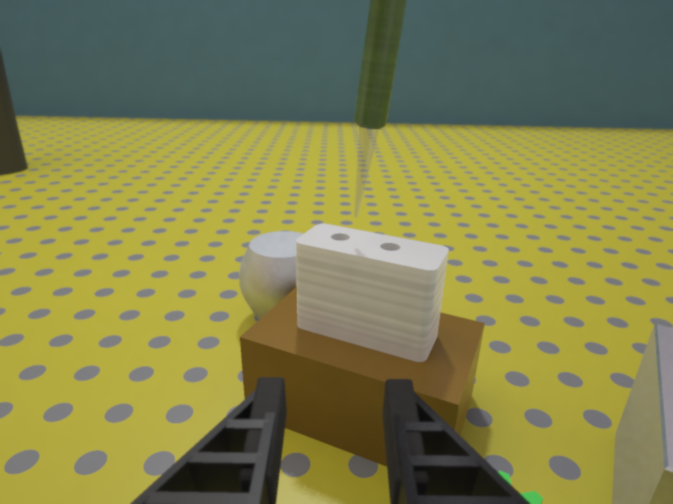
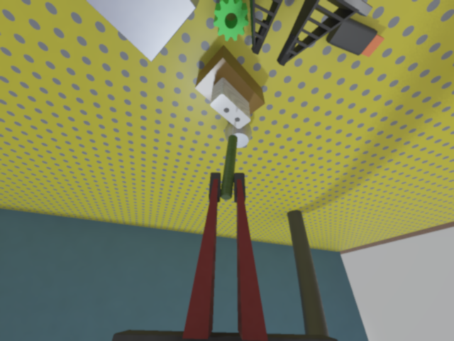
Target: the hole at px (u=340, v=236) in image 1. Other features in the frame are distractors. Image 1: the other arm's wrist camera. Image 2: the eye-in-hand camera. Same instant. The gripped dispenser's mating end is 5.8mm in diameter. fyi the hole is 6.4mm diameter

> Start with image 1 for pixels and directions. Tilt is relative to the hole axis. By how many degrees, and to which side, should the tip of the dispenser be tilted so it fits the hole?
6° to the right
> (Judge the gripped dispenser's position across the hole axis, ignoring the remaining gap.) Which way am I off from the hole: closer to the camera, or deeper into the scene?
Closer to the camera.
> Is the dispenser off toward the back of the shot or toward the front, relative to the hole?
Toward the front
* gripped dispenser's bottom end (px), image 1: (355,216)
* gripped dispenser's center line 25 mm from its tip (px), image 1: (367,135)
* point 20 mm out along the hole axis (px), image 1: (341,177)
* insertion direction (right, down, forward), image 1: [-0.02, 0.91, 0.42]
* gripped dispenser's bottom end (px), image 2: (235,120)
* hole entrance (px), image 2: (237,119)
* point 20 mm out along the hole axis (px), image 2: (237,131)
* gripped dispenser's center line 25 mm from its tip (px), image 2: (233,135)
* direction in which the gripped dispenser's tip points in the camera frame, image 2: [0.11, -0.77, 0.63]
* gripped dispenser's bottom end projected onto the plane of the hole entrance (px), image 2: (235,115)
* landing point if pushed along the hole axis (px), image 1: (354,242)
